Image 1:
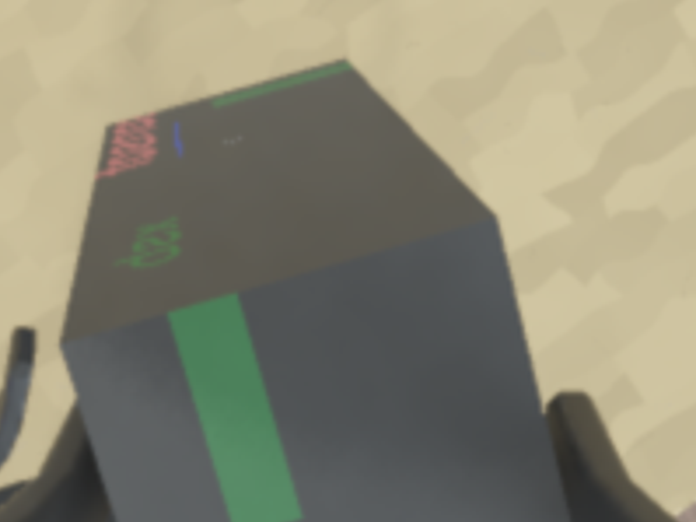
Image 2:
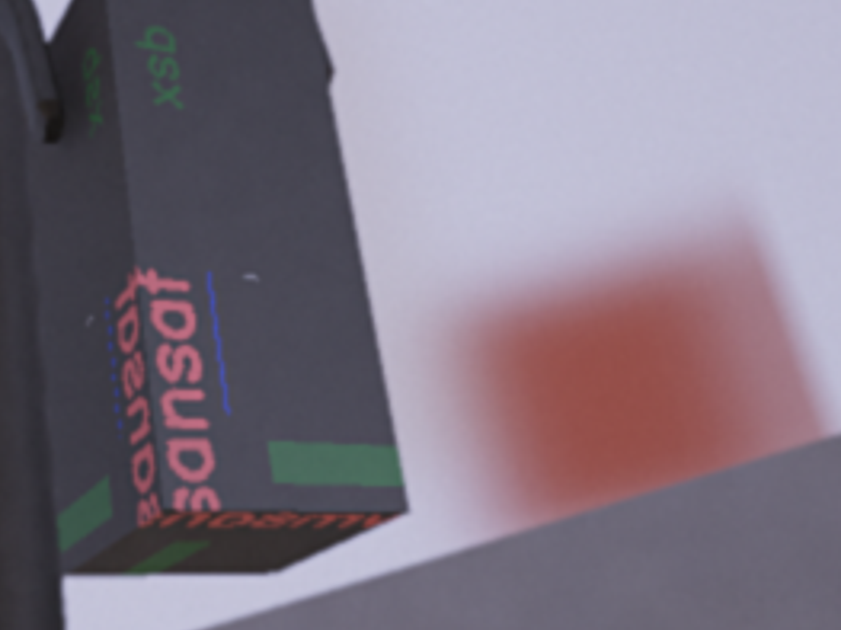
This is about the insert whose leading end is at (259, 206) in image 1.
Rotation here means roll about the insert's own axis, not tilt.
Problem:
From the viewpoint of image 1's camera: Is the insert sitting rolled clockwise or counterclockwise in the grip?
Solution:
Counterclockwise
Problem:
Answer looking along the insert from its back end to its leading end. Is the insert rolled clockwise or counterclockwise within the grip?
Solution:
Counterclockwise
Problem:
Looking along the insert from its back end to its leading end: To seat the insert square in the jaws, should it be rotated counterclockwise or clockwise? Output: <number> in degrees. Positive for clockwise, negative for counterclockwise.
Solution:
15
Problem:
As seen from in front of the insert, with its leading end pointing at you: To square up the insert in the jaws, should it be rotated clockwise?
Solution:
No
